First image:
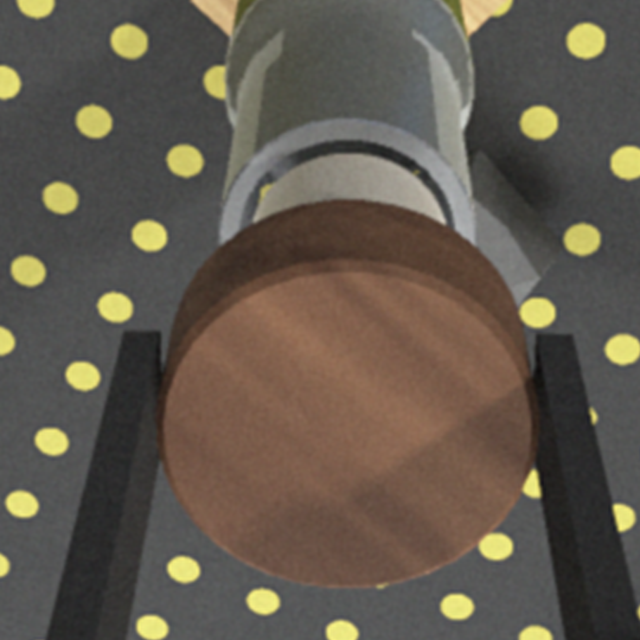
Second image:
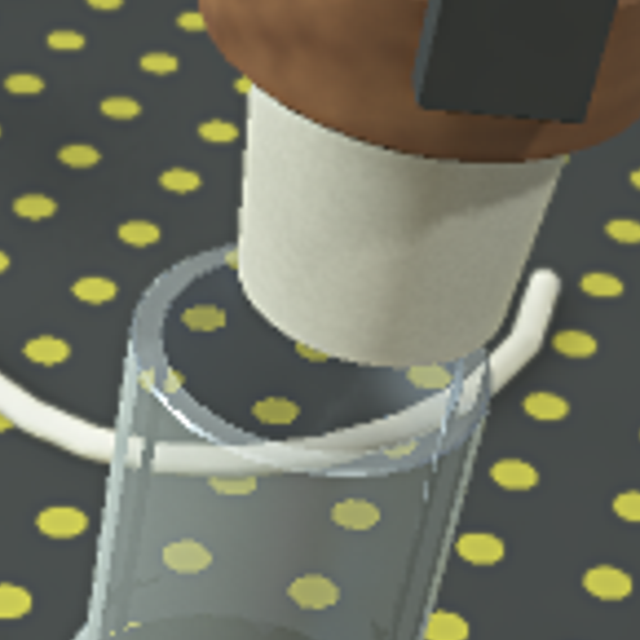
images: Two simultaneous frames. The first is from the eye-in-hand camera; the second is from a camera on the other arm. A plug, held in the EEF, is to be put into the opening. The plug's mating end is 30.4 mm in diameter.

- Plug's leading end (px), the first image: (348, 243)
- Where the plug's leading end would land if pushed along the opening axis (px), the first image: (349, 211)
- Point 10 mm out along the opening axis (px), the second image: (330, 270)
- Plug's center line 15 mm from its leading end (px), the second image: (401, 154)
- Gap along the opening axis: 9.5 mm
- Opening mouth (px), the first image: (347, 238)
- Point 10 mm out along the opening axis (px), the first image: (347, 273)
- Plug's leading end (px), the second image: (372, 279)
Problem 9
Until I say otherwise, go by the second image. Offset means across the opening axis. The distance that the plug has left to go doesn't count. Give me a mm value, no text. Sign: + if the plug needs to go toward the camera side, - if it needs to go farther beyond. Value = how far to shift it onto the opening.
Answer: 0.7
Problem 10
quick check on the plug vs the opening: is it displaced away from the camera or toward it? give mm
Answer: away from the camera, 0.7 mm
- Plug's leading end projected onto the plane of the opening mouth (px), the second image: (356, 354)
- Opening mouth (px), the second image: (314, 349)
